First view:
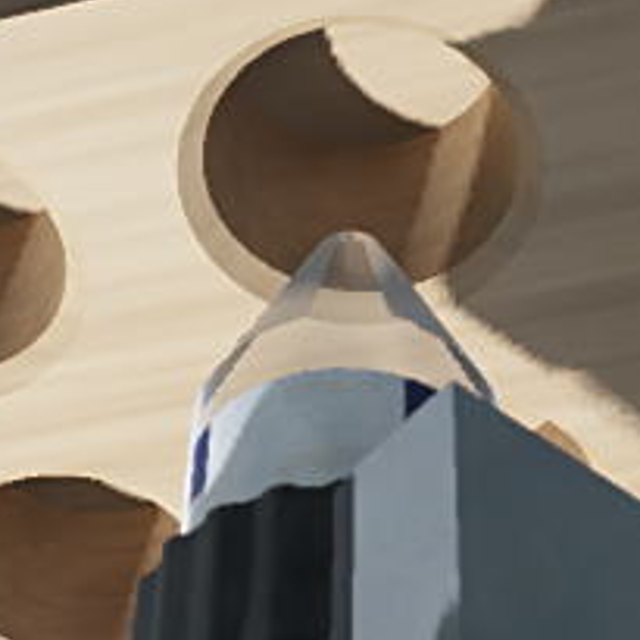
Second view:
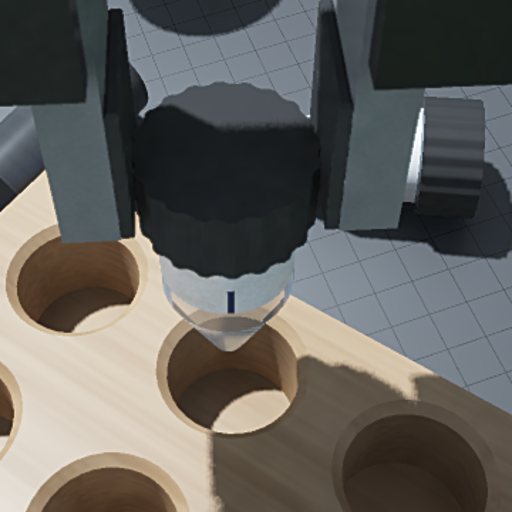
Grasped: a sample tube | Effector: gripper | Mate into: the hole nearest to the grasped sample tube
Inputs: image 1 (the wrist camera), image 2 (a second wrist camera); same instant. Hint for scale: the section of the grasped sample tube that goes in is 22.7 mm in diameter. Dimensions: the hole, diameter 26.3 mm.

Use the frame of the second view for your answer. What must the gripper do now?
It's lined up and straight, so guide it straight in.

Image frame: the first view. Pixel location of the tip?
(350, 260)

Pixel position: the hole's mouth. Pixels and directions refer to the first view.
(360, 180)

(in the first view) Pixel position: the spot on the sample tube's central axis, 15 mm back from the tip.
(348, 387)

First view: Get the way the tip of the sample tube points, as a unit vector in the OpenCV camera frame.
[0.01, -0.76, 0.65]

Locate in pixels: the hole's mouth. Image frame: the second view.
(232, 367)

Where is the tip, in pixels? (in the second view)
(228, 338)

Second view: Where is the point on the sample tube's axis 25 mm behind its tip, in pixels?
(227, 259)

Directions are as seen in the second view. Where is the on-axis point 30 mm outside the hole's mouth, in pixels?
(231, 278)

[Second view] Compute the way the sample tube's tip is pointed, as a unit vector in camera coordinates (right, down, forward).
[0.02, 0.65, 0.76]

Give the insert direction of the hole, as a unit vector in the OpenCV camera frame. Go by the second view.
[0.02, 0.65, 0.76]

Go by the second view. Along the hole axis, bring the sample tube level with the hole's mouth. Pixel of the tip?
(229, 365)

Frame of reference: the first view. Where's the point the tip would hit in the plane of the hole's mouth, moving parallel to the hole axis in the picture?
(351, 183)
